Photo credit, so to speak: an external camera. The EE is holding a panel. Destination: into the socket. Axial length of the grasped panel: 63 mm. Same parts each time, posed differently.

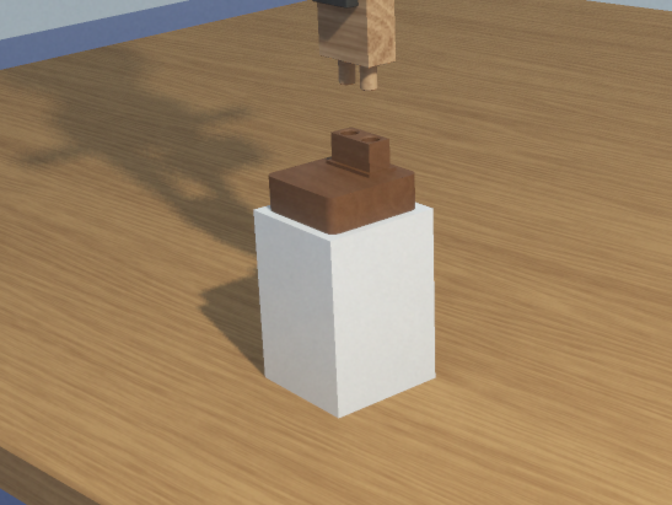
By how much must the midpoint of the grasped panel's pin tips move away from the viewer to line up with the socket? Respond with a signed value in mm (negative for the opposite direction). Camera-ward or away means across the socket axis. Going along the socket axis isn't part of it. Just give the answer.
0.0

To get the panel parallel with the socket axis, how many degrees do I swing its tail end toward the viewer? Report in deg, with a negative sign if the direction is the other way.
0

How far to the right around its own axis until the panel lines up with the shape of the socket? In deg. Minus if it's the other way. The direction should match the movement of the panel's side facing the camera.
0
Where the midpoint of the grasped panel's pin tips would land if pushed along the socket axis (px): (359, 135)
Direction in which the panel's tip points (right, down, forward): [0.03, 0.92, 0.39]
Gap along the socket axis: 24.4 mm

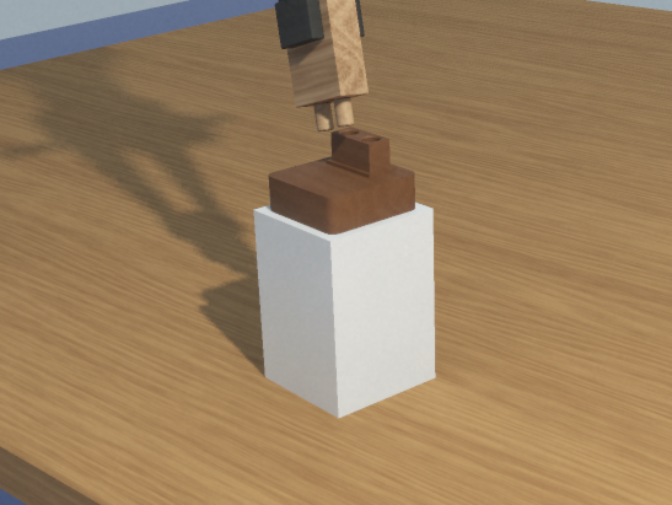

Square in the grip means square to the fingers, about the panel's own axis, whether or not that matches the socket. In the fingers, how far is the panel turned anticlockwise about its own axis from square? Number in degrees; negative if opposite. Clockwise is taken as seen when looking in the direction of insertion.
0

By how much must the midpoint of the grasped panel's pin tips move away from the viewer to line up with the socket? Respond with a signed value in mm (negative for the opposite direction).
+7.2

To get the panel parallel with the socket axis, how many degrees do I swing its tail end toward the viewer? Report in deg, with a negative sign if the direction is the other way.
+19

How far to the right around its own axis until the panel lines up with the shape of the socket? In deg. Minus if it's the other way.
0
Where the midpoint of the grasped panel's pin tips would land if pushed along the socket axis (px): (336, 140)
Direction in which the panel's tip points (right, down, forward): [0.15, 0.99, 0.07]
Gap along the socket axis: 6.0 mm

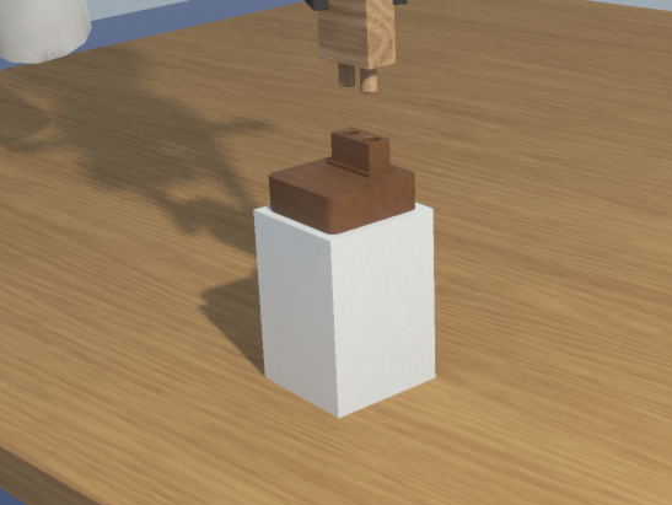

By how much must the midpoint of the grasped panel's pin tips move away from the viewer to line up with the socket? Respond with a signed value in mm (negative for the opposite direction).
-0.2

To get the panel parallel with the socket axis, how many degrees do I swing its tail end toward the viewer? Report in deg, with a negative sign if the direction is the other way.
0

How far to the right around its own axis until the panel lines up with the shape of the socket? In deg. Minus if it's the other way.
0
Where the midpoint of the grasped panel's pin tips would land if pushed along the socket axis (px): (359, 135)
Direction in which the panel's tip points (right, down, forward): [0.04, 0.92, 0.39]
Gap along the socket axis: 23.3 mm

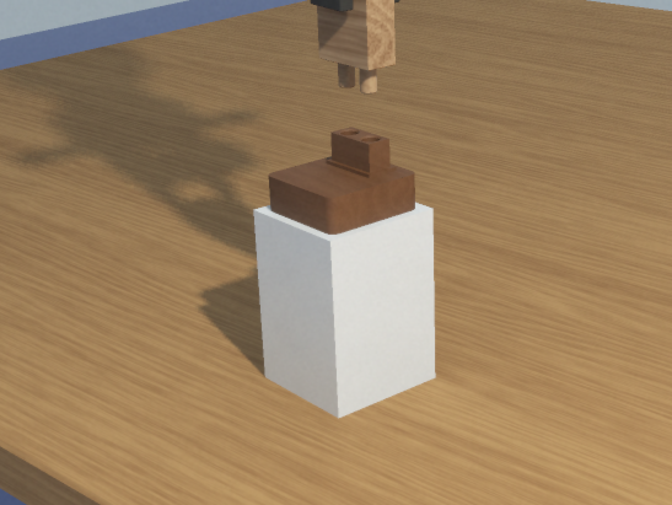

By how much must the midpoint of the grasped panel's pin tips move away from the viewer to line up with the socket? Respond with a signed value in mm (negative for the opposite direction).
+0.2

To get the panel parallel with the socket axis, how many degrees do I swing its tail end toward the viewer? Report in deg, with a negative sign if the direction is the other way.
0

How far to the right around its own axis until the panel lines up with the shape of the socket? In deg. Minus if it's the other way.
0
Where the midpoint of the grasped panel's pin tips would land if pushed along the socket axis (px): (359, 135)
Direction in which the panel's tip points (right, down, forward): [0.03, 0.92, 0.39]
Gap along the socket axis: 23.0 mm

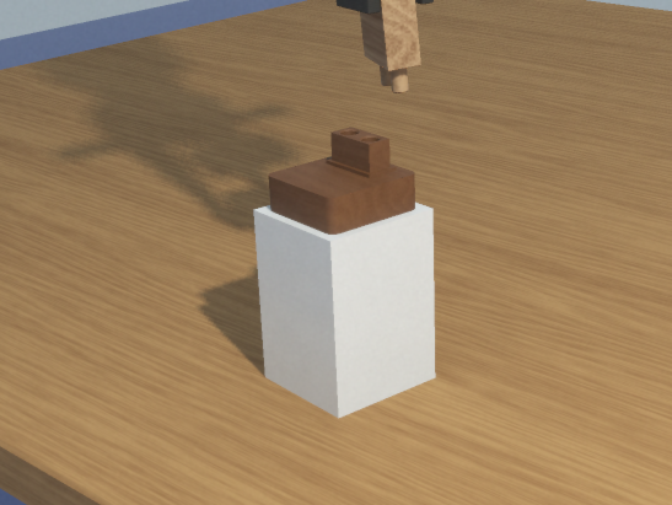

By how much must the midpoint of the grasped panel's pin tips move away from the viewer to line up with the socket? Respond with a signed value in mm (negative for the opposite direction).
-14.7

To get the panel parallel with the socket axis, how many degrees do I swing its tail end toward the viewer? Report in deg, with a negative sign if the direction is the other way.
0

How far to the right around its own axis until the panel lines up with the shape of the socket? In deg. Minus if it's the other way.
+22
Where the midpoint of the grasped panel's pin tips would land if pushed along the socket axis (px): (395, 125)
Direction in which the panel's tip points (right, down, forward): [0.11, 0.91, 0.40]
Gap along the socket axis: 19.3 mm

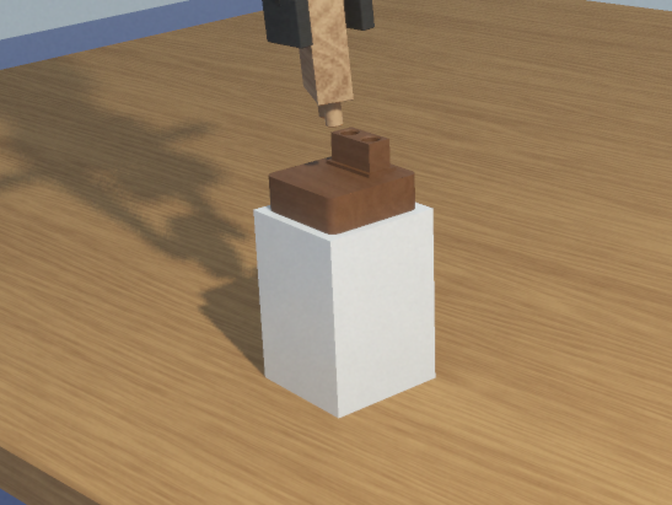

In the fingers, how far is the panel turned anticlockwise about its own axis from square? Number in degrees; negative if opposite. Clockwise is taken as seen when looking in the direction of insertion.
-27

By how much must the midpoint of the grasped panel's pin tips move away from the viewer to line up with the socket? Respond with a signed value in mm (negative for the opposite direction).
+12.7

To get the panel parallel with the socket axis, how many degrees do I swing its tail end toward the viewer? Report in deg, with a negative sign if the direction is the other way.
-1

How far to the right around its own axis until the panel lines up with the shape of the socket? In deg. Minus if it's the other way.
+27
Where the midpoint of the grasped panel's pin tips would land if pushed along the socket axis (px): (332, 144)
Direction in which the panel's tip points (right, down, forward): [0.10, 0.91, 0.40]
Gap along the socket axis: 11.5 mm

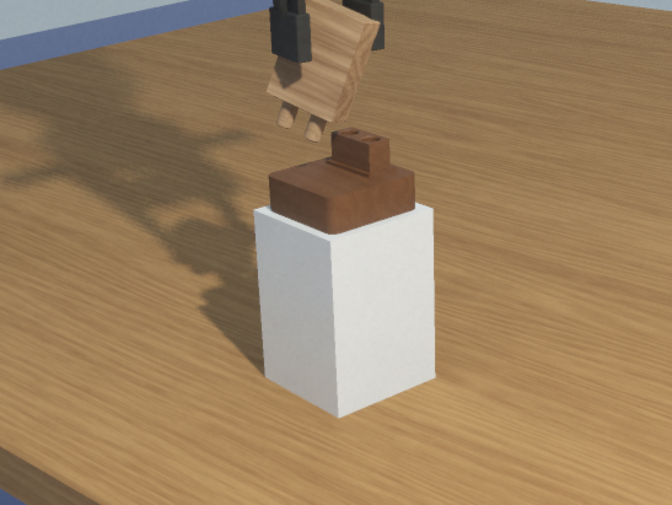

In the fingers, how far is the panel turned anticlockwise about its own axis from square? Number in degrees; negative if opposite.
+29

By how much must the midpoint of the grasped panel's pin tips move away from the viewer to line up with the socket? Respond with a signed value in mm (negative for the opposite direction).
+7.0

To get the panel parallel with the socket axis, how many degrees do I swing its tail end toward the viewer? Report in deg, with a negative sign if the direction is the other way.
+1

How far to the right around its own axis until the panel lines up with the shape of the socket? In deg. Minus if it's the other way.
-23
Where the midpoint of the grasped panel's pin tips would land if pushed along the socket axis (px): (298, 142)
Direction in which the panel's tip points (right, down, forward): [-0.33, 0.88, 0.34]
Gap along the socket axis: 4.7 mm

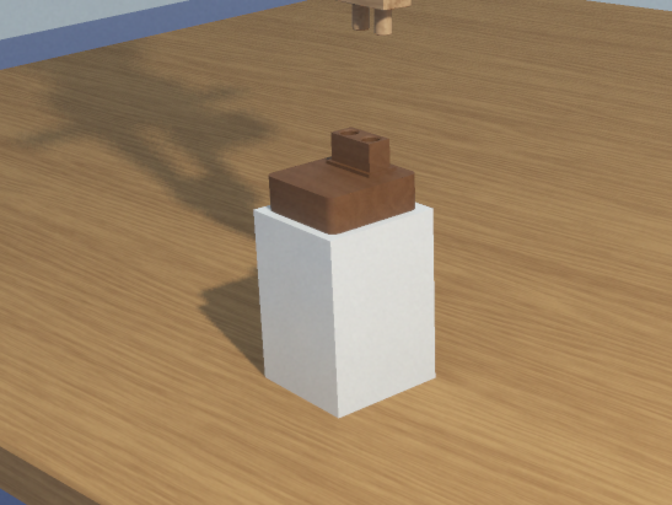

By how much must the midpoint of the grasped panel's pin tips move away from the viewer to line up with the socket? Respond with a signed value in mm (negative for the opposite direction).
+2.1

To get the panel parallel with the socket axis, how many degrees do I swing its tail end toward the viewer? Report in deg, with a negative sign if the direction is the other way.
+1

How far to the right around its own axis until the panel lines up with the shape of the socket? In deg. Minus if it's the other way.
0
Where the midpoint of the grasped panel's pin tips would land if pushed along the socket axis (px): (375, 136)
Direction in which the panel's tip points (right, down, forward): [0.01, 0.92, 0.38]
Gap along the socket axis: 50.8 mm
